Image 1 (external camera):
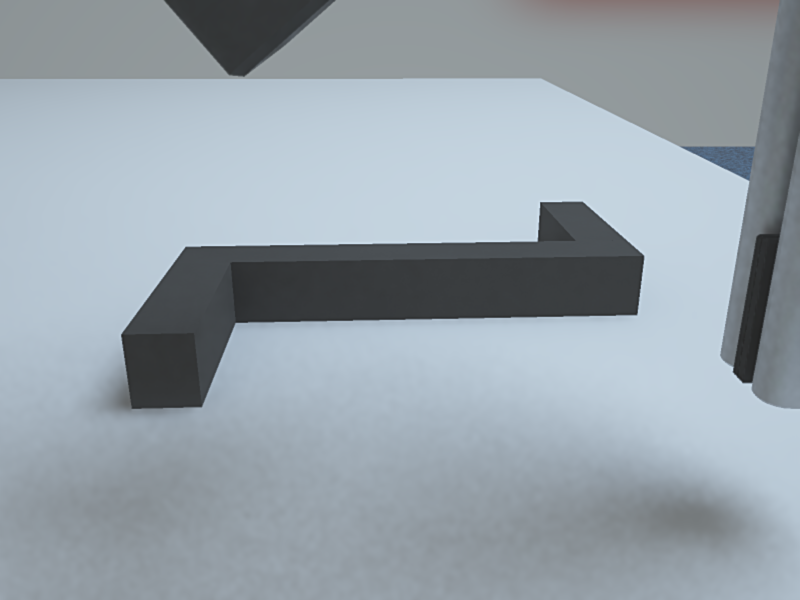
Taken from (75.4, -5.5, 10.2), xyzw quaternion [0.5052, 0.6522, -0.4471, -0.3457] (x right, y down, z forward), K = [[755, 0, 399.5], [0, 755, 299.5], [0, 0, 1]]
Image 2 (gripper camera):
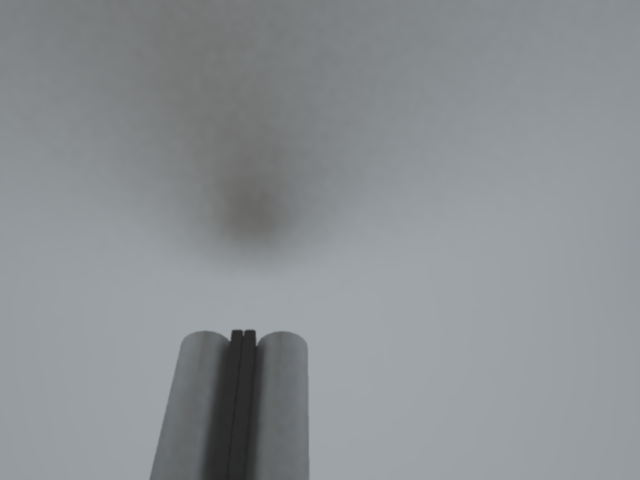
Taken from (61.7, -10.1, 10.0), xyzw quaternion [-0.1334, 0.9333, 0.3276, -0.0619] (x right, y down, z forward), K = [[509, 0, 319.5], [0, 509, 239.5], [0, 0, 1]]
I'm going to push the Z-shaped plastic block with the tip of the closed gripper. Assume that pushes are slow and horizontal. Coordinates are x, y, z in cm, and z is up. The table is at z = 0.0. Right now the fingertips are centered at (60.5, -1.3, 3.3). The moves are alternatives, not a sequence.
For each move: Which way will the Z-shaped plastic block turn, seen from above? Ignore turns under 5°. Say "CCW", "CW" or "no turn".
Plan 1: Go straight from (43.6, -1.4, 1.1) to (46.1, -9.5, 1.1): CCW
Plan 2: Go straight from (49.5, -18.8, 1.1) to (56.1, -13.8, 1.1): CCW
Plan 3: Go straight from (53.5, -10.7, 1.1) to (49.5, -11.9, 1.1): no turn
